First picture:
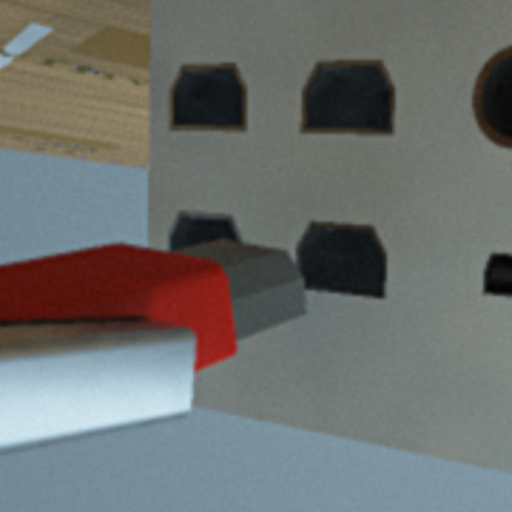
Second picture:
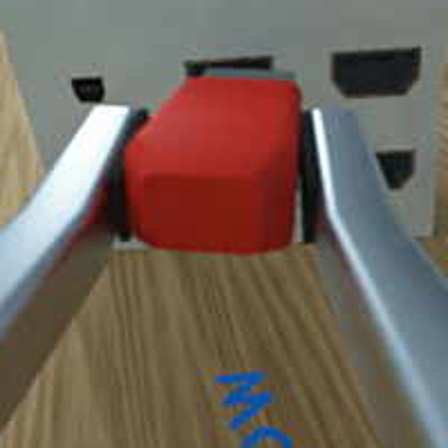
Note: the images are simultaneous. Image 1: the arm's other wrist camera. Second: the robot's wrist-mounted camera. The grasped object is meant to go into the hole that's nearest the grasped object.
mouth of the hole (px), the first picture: (340, 258)
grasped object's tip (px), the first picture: (259, 274)
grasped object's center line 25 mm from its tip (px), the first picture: (134, 311)
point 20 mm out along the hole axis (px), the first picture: (257, 253)
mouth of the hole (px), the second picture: (230, 82)
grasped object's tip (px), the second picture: (251, 93)
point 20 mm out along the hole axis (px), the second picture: (224, 123)
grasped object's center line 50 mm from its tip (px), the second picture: (212, 186)
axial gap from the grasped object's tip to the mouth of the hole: 13.7 mm
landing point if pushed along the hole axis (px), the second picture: (253, 67)
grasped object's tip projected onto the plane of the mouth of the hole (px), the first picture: (315, 276)
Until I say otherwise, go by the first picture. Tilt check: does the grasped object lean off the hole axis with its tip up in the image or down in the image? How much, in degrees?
up, 14 degrees
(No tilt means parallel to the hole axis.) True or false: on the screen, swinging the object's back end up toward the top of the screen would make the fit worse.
False
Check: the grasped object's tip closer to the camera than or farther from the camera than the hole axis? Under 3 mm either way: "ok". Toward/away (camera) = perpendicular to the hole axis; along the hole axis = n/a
farther
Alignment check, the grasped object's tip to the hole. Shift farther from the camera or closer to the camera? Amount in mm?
closer, 6.7 mm
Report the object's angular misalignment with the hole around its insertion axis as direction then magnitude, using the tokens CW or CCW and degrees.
CW 4
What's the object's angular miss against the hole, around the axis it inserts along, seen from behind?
4 degrees clockwise
